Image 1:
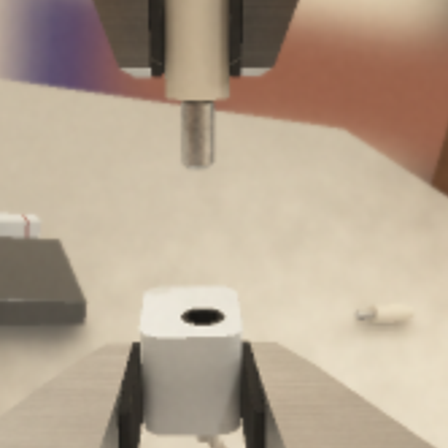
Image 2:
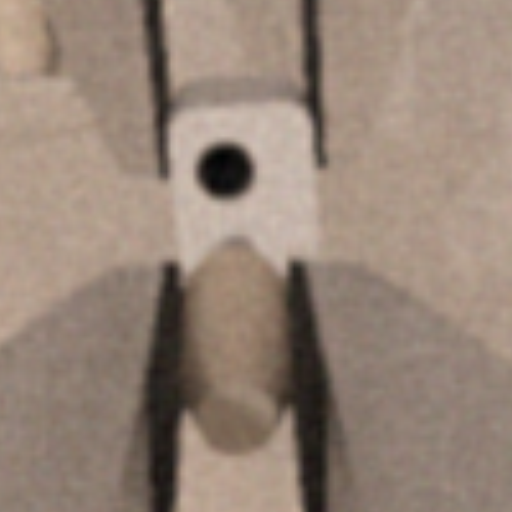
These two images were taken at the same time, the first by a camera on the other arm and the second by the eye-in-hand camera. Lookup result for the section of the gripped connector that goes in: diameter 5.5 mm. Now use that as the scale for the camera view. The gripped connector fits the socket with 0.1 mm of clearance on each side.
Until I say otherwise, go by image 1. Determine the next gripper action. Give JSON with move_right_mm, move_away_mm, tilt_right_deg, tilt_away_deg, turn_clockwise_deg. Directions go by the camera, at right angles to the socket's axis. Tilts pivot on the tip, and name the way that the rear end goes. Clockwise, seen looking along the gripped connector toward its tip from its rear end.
{"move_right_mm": 0.8, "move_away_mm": -2.8, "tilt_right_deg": 0, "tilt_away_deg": -2, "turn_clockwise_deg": 0}
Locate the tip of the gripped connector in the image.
[197, 167]
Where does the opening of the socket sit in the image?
[203, 316]
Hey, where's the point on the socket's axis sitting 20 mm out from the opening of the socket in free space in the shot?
[202, 204]
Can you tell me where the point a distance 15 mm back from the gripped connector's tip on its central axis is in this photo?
[197, 69]
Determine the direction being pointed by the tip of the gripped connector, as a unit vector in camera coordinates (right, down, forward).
[0.01, 0.91, 0.41]
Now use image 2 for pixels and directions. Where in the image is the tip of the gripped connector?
[234, 256]
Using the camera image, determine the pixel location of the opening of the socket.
[225, 171]
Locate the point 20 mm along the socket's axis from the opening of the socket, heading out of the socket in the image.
[225, 217]
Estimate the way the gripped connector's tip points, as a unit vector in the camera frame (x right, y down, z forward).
[-0.02, -0.35, 0.94]
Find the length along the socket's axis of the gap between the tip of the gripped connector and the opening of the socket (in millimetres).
25
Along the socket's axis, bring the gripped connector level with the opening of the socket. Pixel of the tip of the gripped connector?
[233, 193]
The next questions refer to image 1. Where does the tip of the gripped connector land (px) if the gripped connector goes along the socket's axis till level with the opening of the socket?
[198, 310]
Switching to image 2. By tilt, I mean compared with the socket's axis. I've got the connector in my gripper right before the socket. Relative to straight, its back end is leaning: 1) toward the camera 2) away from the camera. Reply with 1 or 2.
2
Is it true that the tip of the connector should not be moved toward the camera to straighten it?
Yes
